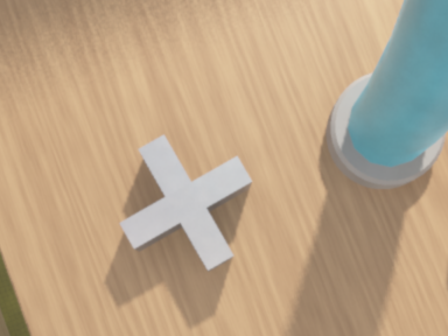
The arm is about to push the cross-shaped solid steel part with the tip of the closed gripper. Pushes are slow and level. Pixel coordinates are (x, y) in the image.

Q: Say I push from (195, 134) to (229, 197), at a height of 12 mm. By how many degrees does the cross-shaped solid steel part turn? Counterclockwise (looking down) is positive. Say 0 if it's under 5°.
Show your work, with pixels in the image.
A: In the image, it goes mostly down.
The center of mass is at (186, 205).
The push's line passes right of the center of mass.
Pushing down, right of the center of mass, turns it clockwise.
Answer: -28
